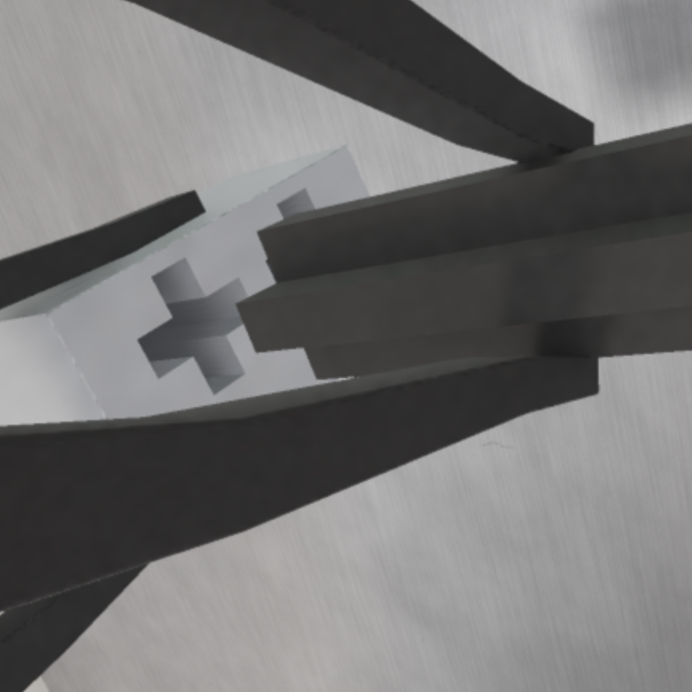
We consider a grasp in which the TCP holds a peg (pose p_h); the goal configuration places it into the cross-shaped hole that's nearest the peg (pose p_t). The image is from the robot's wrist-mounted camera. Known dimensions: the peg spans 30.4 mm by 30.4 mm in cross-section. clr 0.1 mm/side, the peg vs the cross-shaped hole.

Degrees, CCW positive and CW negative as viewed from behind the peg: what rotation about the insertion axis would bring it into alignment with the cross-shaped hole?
5.1°
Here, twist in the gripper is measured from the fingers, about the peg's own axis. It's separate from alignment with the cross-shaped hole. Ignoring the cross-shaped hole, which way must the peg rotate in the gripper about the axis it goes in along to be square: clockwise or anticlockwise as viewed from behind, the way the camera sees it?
clockwise
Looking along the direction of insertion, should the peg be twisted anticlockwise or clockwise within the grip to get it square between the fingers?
clockwise
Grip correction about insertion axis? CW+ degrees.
+23.7°
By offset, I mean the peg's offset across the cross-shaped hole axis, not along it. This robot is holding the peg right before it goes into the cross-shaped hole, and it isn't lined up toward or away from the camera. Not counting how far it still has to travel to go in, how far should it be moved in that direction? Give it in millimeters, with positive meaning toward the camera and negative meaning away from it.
-11.7 mm
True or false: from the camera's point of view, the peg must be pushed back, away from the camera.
True
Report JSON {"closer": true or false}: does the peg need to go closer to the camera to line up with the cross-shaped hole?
{"closer": false}
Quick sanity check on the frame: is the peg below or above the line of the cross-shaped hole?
Above
